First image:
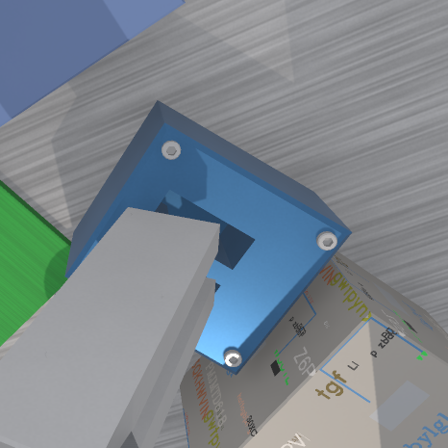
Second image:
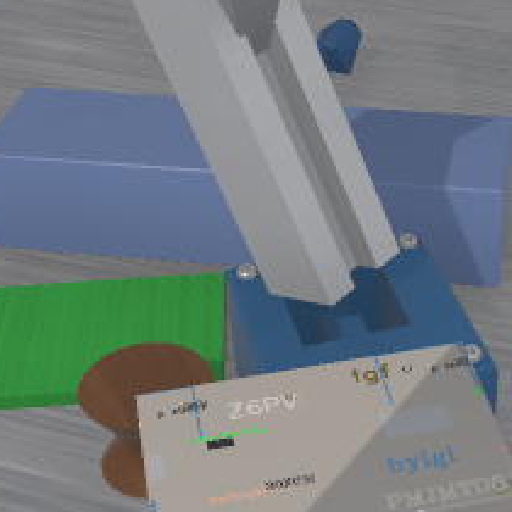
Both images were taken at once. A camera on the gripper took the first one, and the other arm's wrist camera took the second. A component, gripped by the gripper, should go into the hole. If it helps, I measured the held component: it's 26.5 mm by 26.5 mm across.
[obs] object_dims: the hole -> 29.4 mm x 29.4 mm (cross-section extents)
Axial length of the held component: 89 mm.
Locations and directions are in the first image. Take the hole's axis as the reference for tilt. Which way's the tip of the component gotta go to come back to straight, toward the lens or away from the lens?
Away
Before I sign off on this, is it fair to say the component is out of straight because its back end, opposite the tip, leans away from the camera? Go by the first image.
Yes
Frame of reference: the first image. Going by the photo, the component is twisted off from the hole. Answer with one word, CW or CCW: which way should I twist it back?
CW
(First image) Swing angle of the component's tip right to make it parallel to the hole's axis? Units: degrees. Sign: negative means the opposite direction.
-22
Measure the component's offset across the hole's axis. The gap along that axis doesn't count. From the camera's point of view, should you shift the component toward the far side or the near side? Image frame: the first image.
The far side
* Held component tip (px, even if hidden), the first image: [171, 254]
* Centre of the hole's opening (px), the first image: [184, 253]
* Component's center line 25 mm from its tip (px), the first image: [143, 301]
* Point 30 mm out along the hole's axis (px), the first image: [196, 302]
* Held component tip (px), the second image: [335, 274]
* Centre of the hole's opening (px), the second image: [342, 302]
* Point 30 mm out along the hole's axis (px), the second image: [338, 209]
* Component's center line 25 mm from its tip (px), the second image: [299, 193]
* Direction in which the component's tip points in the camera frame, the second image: [0.35, 0.82, 0.46]
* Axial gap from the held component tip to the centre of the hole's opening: 6.0 mm
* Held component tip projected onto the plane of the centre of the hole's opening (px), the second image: [336, 292]
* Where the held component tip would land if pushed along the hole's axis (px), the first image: [169, 246]
